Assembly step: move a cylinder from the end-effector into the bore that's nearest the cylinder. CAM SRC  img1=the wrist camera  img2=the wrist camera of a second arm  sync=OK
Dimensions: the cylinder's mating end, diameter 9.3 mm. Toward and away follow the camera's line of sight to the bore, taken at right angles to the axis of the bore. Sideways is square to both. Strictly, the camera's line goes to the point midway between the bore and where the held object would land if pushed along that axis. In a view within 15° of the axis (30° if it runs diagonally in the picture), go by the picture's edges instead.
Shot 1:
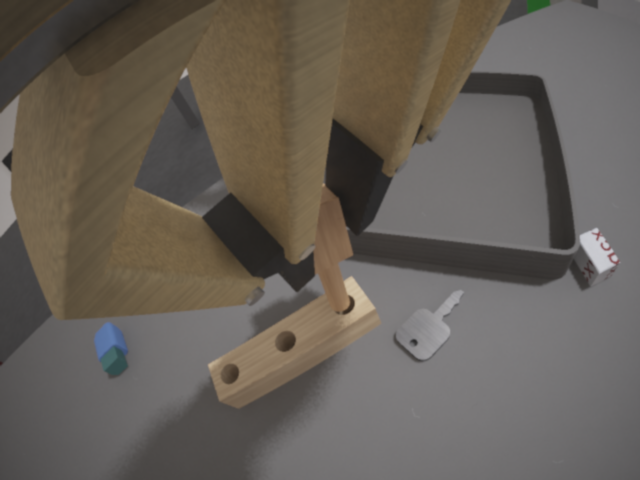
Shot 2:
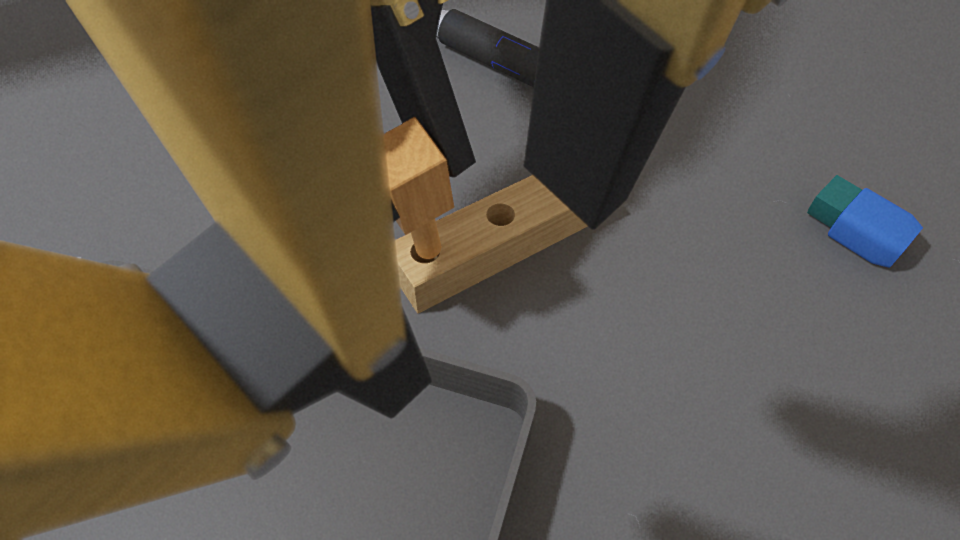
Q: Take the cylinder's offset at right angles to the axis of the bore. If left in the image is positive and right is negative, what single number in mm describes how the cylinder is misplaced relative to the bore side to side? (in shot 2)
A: -1.4 mm
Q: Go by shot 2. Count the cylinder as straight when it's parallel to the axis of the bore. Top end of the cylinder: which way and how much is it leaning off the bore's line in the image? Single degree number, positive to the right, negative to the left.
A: -4°
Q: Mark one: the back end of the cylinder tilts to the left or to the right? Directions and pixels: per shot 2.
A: left
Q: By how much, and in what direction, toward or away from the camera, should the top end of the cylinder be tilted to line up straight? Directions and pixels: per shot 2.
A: 9° away from the camera
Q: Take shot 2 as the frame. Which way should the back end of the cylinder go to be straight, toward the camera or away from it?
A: Away from the camera, by 9°.
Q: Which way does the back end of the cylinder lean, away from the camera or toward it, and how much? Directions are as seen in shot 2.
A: Toward the camera, 9 degrees.
